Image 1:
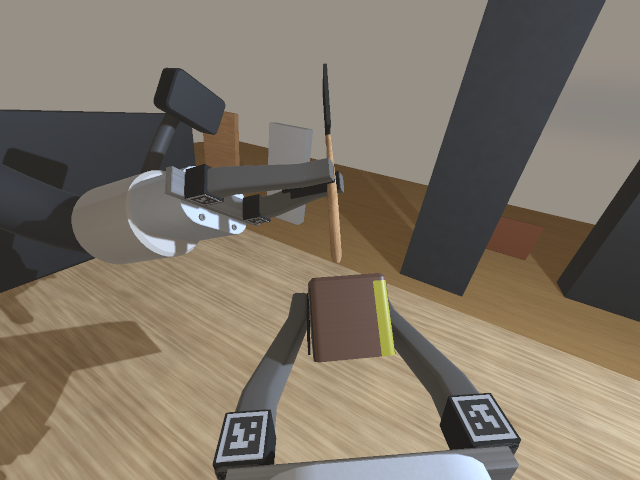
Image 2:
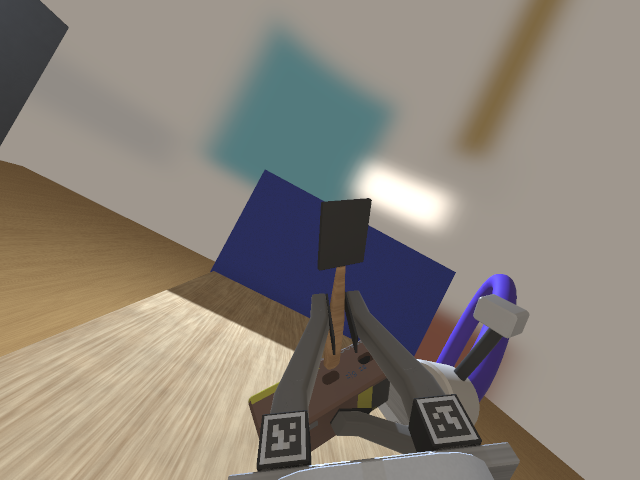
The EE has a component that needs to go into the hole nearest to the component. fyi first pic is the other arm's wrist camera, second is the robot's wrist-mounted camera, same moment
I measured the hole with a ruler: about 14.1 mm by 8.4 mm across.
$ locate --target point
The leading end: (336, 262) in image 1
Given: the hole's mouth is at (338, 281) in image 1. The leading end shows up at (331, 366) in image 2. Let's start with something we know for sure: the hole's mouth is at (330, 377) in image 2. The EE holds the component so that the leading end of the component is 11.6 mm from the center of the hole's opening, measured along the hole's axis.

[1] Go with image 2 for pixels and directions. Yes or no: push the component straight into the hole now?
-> No. Swing the component's tail end 6° to the left and 4° nearer to the camera, pivoting on its leading end. Roll it 3° anticlockwise, as seen from its tail end. Then slide it straight in.
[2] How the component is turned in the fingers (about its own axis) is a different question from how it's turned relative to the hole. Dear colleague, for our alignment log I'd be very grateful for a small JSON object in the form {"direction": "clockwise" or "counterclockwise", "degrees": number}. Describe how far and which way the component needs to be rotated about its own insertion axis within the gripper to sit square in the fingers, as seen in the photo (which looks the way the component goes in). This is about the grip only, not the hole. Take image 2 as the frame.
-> {"direction": "clockwise", "degrees": 21}
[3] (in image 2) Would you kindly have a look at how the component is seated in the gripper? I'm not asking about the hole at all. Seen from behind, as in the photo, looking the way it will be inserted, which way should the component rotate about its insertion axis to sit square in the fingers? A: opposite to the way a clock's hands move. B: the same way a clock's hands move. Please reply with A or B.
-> B
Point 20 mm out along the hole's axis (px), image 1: (335, 249)
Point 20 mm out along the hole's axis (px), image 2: (329, 359)
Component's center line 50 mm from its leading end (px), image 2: (336, 310)
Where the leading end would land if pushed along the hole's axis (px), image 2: (331, 376)
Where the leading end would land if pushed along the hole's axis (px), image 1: (338, 280)
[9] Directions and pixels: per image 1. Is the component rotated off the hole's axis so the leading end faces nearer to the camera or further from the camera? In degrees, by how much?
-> Further, 7°
